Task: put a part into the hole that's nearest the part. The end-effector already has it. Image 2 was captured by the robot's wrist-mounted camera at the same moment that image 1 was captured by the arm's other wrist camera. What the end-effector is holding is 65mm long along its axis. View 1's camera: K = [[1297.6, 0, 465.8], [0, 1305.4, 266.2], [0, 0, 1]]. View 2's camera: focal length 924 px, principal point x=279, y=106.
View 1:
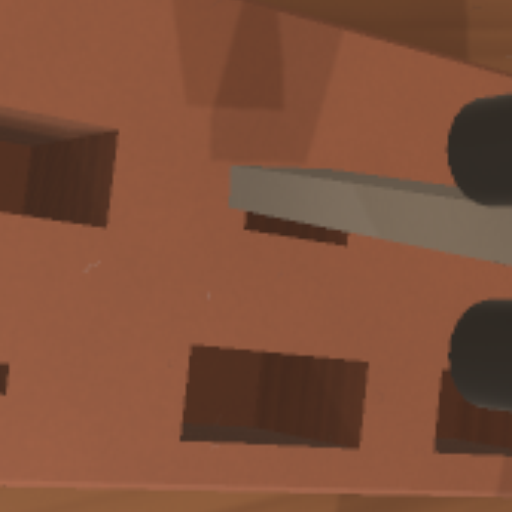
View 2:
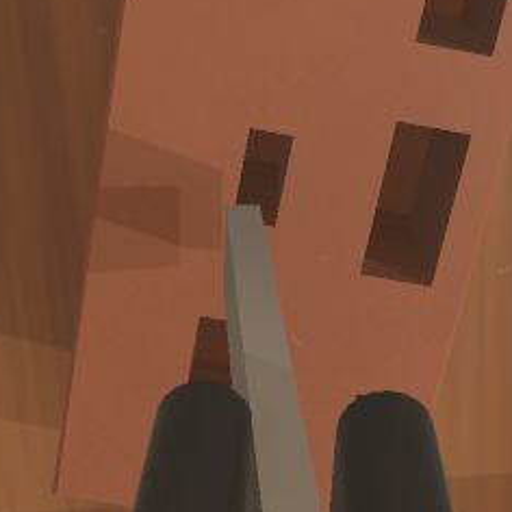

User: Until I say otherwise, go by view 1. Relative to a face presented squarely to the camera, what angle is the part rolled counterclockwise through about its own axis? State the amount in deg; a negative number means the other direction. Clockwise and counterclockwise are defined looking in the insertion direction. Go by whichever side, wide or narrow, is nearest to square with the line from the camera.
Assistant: +7
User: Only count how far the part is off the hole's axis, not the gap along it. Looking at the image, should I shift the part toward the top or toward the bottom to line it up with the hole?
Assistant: Shift it toward the bottom of the image.
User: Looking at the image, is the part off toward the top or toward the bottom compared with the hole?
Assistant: It's off toward the top of the image.
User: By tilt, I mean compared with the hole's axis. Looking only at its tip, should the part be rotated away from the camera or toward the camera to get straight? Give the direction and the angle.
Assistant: Toward the camera, 2°
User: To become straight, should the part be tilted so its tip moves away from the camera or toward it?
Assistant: It should be tilted so its tip moves toward the camera.
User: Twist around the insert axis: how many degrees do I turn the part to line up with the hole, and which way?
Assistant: 8°, clockwise
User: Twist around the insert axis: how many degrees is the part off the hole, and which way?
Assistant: 8°, counterclockwise
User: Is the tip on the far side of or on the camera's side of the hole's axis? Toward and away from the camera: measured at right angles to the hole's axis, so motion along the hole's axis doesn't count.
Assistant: camera's side
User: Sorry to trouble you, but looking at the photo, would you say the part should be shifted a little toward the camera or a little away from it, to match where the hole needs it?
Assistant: away
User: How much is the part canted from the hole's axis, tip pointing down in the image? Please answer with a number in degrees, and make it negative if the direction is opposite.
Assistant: -7
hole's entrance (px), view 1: x=299, y=211
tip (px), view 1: x=279, y=187
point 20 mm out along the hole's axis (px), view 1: x=408, y=205
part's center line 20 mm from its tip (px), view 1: x=390, y=206
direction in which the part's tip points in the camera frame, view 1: [-0.60, -0.13, 0.79]
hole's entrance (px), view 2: x=262, y=178
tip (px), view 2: x=241, y=245
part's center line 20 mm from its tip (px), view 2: x=253, y=333
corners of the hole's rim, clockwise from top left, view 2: x=249, y=128, x=293, y=136, x=275, y=227, x=232, y=219
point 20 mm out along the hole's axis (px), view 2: x=255, y=246
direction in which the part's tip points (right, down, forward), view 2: [-0.10, -0.31, 0.94]
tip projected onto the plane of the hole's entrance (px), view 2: x=244, y=223
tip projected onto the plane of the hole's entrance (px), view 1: x=246, y=190
